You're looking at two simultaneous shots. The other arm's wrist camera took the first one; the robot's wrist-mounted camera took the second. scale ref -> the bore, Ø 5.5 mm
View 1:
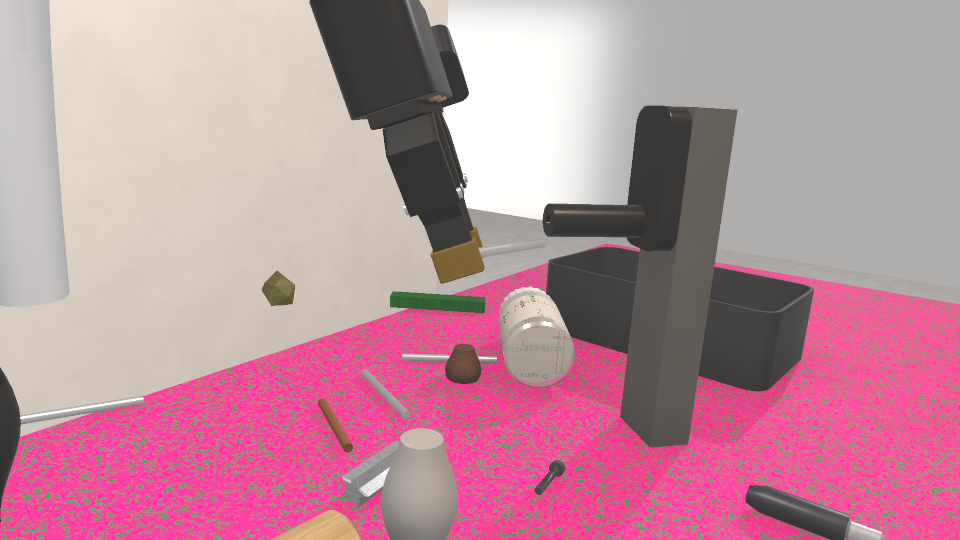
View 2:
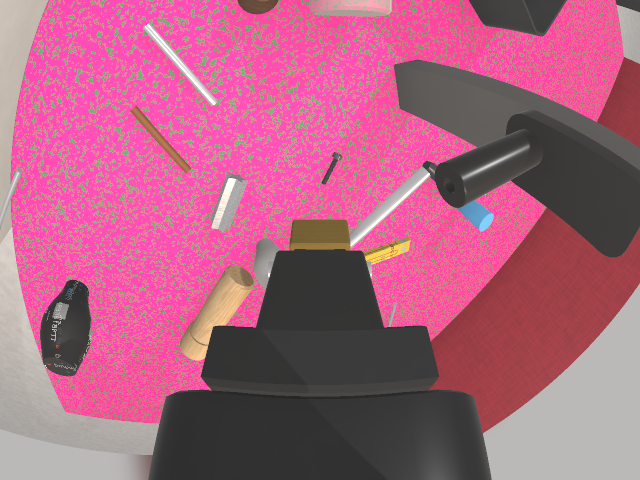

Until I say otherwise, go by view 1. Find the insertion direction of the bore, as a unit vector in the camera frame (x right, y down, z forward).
[0.97, 0.00, 0.25]
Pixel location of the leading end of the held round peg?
(543, 242)
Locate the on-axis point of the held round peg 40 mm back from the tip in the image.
(485, 251)
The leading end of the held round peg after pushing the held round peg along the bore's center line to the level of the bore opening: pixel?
(546, 242)
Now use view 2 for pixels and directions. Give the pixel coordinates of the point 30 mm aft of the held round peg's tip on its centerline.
(368, 224)
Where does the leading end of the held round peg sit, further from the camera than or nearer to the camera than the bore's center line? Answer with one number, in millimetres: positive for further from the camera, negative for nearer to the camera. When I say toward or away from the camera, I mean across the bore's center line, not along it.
9
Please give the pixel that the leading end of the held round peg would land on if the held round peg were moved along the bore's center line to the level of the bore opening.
(428, 170)
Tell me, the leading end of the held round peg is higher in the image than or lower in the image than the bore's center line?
higher
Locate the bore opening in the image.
(449, 186)
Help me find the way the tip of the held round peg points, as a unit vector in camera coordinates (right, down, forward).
[0.71, -0.66, -0.23]
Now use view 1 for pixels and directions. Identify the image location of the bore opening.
(548, 220)
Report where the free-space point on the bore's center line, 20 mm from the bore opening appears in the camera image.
(511, 219)
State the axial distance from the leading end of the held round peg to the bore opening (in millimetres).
1 mm
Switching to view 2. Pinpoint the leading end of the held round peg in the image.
(425, 171)
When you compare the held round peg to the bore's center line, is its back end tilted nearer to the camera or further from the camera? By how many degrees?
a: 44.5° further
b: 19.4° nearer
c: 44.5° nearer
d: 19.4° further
d
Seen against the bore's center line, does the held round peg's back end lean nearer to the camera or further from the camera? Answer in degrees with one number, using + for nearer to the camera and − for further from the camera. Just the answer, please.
-19.4
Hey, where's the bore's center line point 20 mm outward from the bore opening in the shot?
(403, 207)
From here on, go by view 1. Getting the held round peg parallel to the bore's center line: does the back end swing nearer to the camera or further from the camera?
further
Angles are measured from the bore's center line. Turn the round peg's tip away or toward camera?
toward
